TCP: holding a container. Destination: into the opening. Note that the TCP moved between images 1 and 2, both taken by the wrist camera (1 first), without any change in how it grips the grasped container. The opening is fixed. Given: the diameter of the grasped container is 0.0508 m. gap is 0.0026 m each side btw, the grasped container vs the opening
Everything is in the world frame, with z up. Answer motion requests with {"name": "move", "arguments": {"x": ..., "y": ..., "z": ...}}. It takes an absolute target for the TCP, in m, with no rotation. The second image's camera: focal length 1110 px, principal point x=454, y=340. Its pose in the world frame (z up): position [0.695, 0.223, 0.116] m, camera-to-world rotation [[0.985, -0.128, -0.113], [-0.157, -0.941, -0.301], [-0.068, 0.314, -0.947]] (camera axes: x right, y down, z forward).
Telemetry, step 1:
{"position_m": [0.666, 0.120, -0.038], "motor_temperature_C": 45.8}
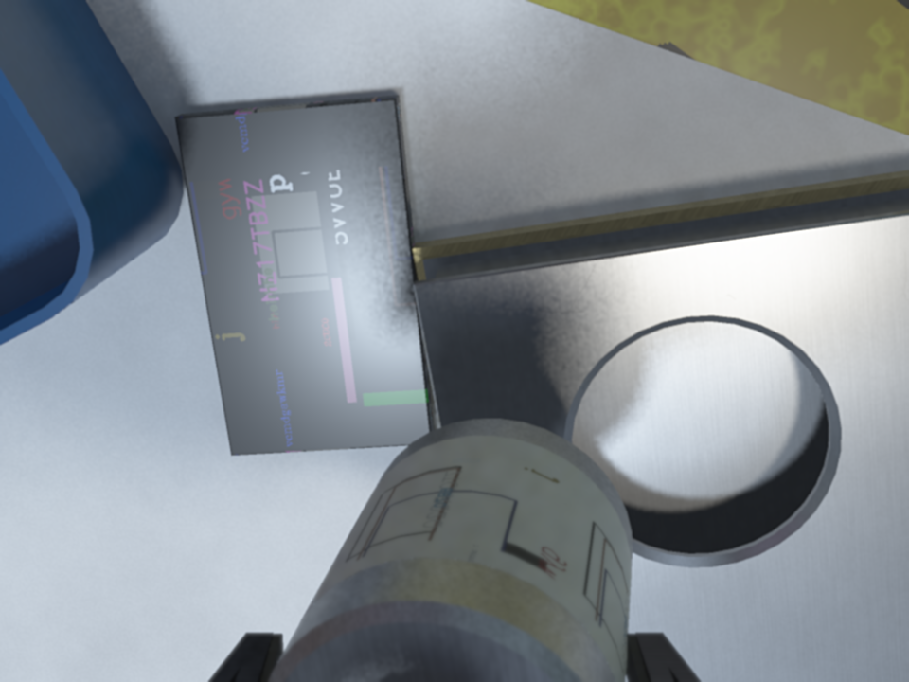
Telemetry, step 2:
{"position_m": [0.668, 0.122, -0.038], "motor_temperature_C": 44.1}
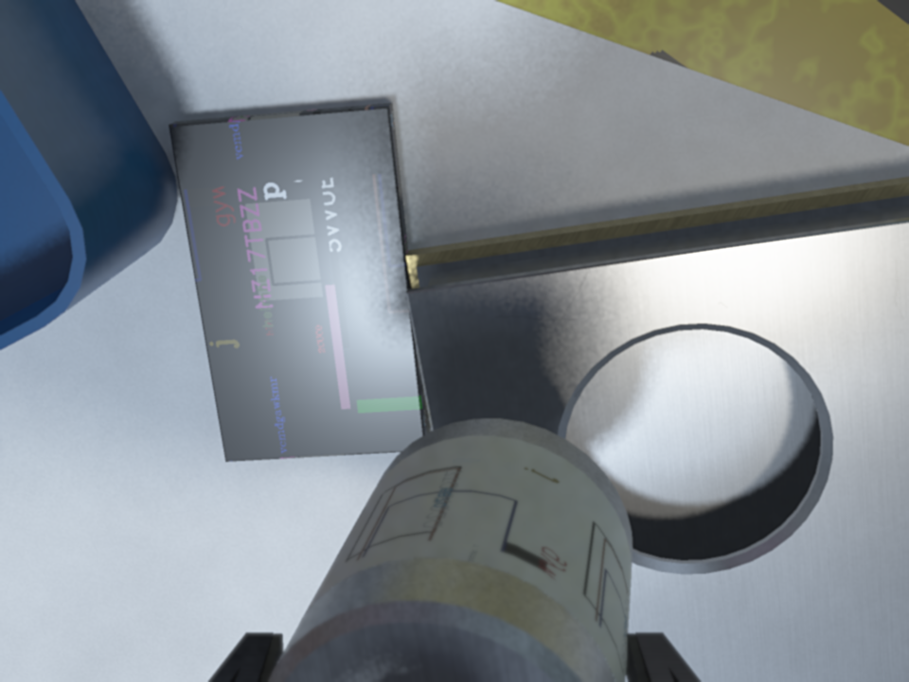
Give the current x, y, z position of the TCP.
[0.668, 0.122, -0.038]
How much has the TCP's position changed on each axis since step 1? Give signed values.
[0.002, 0.002, 0.000]
